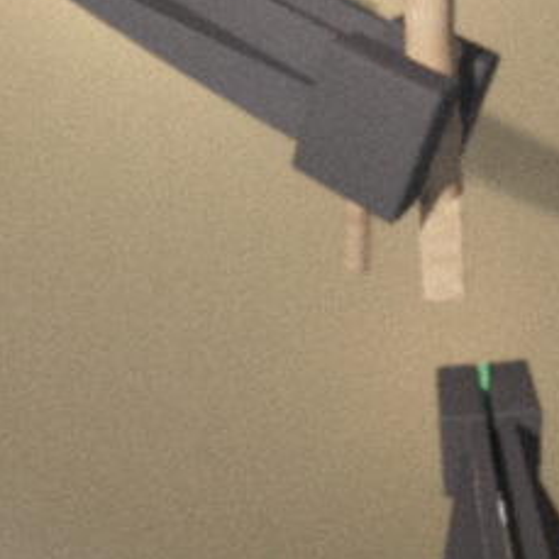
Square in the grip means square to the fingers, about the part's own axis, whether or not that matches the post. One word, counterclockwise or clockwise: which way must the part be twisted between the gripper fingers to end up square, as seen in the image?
clockwise

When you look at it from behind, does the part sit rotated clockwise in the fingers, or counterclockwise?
counterclockwise

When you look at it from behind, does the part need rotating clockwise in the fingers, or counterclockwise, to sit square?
clockwise

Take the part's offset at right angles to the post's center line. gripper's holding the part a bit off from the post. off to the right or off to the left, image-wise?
to the left

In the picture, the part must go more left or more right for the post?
More right

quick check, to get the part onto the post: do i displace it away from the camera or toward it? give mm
away from the camera, 11.5 mm

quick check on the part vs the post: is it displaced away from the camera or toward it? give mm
toward the camera, 11.5 mm

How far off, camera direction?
11.5 mm too close to the camera.
